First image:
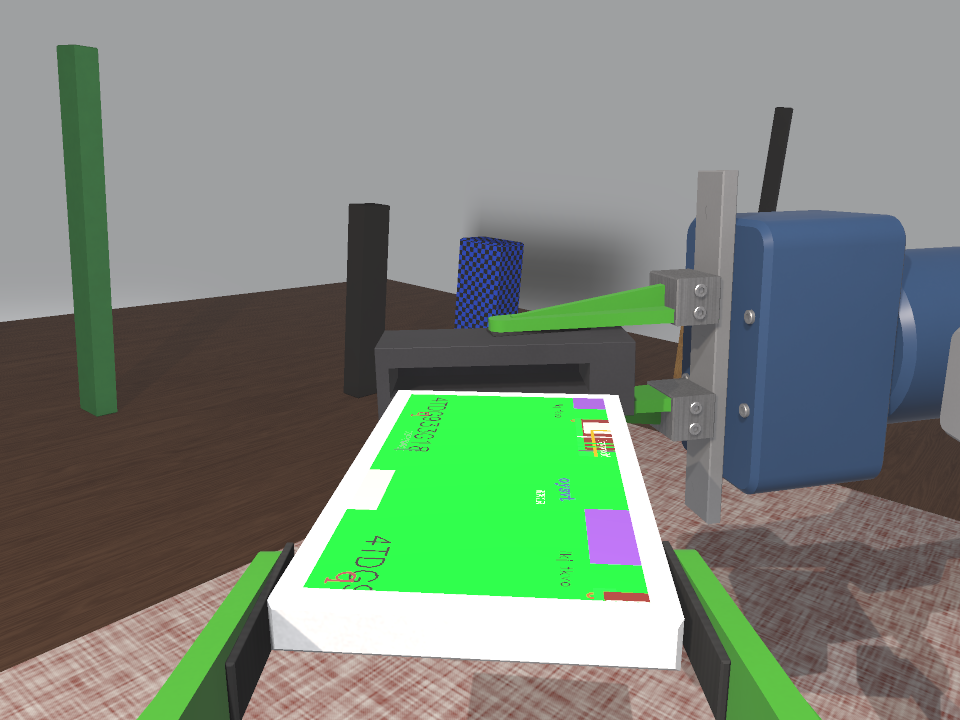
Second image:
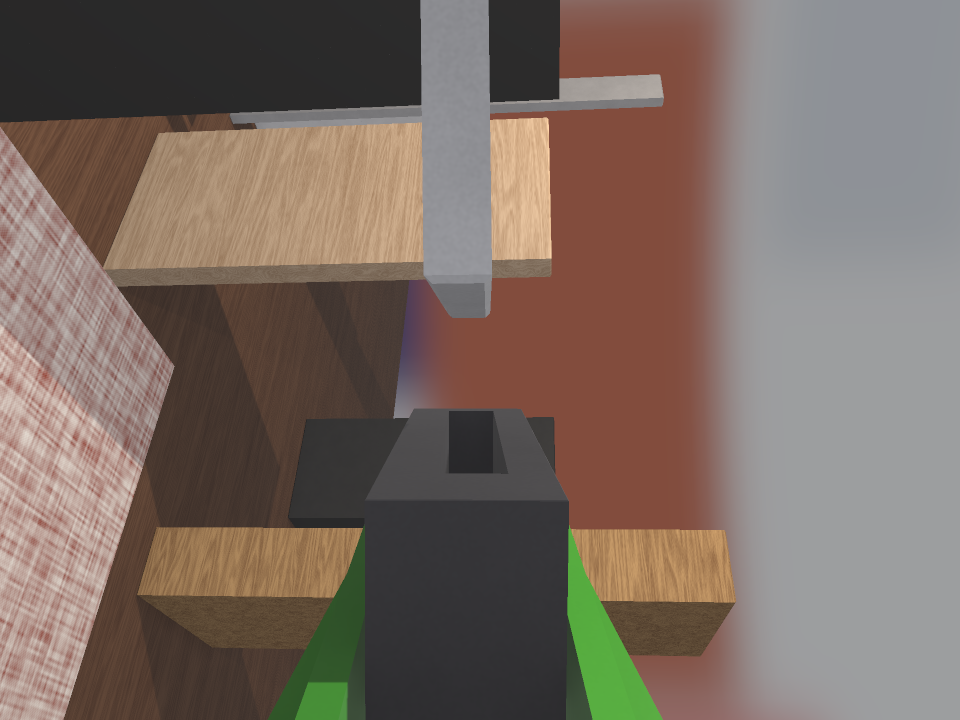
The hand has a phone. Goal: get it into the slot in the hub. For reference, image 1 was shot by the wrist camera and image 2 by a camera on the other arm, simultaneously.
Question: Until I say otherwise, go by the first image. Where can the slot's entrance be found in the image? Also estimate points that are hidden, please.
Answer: (489, 380)
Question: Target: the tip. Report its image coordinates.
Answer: (507, 406)
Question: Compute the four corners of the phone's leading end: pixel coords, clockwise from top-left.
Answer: (402, 392), (614, 397), (613, 420), (403, 414)
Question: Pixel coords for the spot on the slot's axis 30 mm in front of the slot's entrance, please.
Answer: (491, 407)
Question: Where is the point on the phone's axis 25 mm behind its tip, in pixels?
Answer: (502, 435)
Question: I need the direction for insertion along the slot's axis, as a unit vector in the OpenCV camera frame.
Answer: [-0.01, -0.24, 0.97]
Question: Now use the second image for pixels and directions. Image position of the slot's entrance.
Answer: (471, 435)
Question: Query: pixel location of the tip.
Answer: (464, 304)
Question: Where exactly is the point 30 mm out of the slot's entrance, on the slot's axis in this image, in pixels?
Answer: (472, 273)
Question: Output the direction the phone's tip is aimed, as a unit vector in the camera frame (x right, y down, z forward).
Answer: [0.01, 1.00, -0.02]
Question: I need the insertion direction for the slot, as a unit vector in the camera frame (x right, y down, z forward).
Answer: [-0.01, 1.00, 0.06]
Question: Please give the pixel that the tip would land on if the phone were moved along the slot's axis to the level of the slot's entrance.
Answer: (464, 439)
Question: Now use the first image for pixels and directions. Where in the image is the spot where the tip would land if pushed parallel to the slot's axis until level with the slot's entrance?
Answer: (504, 384)
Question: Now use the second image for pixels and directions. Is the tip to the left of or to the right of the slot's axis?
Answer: Left
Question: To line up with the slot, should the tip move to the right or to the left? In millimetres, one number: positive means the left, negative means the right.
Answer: -1.4
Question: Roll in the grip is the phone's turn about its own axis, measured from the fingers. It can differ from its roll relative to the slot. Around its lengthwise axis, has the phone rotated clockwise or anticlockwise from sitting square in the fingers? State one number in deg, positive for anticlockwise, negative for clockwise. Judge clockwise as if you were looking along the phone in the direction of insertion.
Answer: 0.1
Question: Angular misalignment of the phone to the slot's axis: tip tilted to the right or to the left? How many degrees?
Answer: Right, 1.0°
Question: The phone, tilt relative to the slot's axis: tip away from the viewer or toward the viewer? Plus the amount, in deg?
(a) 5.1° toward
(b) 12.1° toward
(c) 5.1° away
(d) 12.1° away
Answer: a
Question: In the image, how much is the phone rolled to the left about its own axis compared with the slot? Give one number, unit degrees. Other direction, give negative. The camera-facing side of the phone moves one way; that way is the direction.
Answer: 1.4
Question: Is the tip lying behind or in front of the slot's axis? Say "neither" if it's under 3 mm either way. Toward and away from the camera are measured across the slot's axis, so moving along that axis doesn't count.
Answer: In front
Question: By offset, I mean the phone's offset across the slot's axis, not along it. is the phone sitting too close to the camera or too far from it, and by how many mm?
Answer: too close to the camera, 4.9 mm
